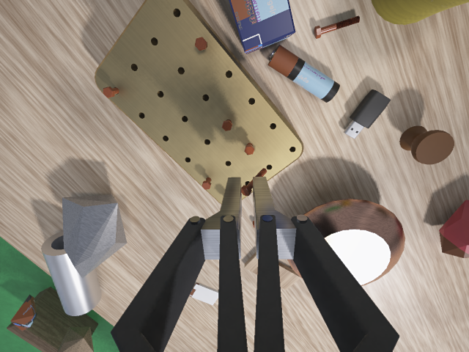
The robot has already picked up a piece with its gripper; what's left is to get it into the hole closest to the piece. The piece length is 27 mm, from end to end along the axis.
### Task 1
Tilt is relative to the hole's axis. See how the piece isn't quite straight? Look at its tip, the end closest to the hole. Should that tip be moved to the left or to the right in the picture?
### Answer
Left
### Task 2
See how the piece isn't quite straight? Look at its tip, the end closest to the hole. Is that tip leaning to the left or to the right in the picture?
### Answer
Right
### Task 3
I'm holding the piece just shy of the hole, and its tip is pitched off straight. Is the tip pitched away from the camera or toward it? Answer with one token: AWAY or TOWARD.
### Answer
TOWARD
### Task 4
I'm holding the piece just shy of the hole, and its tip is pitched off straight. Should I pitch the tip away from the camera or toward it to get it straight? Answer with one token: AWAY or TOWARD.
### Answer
AWAY
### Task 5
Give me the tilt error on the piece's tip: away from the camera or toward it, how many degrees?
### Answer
Toward the camera, 6°
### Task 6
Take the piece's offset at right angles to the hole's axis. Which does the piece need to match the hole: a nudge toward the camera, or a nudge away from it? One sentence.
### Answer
It needs a nudge away from the camera.
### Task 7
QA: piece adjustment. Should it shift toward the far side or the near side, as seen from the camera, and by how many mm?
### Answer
Far side, 3.2 mm
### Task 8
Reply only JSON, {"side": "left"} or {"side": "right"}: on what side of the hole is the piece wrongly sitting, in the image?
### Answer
{"side": "left"}
